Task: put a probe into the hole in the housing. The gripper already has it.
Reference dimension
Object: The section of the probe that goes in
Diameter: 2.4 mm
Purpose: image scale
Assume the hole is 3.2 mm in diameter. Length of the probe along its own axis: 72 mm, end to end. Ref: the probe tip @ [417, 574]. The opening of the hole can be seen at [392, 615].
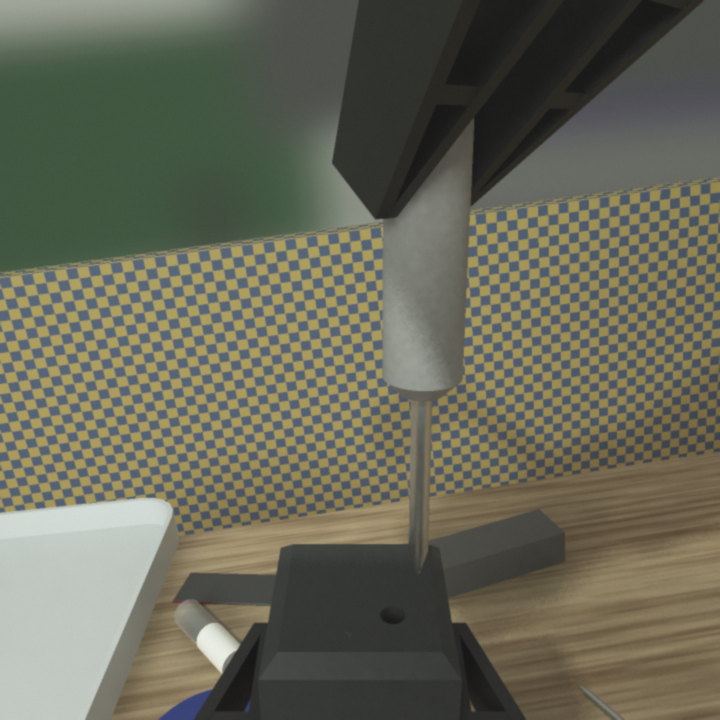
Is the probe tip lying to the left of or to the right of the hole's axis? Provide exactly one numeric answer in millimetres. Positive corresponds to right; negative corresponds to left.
+2.9
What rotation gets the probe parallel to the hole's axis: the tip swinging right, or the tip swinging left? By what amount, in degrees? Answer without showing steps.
0 deg
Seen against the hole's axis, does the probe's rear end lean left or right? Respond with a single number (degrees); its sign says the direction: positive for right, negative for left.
0
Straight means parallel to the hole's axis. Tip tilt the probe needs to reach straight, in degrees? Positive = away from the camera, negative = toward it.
+2°
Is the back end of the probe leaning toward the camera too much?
No
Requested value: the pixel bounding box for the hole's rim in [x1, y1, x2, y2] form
[380, 606, 405, 624]
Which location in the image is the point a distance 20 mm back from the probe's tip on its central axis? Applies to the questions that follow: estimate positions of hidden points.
[421, 423]
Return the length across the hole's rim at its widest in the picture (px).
26
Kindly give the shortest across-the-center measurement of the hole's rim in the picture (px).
18
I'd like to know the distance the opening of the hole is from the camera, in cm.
9.5 cm
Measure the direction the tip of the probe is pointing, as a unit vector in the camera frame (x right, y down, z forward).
[0.01, 0.94, 0.33]
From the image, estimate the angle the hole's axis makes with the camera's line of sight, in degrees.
49
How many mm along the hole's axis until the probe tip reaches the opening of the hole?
6.0 mm
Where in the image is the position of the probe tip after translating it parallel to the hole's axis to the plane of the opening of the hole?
[416, 614]
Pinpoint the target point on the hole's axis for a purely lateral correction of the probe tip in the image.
[393, 575]
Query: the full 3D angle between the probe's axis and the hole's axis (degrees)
2
